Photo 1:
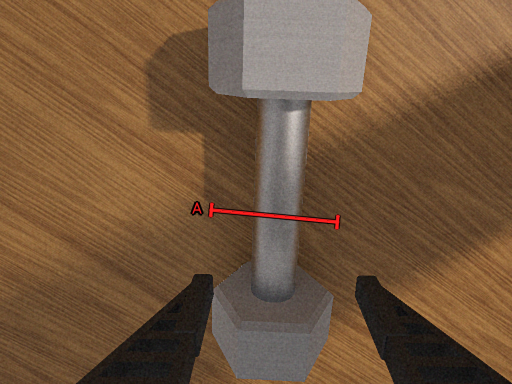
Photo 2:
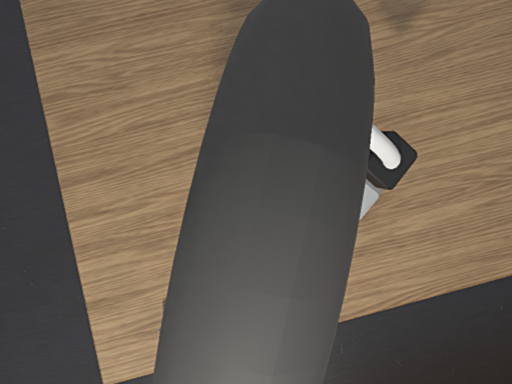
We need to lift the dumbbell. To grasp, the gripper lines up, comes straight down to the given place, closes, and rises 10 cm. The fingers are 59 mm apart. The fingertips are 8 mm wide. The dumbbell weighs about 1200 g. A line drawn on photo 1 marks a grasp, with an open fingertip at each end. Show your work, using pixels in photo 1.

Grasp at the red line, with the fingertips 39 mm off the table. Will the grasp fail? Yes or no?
Open fingertips: (211, 209) and (337, 222)
Way in: clear.
The fingers overlap it by 2 mm from their tips.
They meet a corner or a slope.
That's too steep for friction to hold.
Answer: Yes
